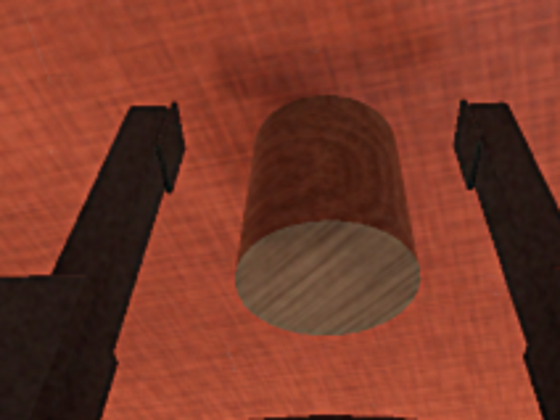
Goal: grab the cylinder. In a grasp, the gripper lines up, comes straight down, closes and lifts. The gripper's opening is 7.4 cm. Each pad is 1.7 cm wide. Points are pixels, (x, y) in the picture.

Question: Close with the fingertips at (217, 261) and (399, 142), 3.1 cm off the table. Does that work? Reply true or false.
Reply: true
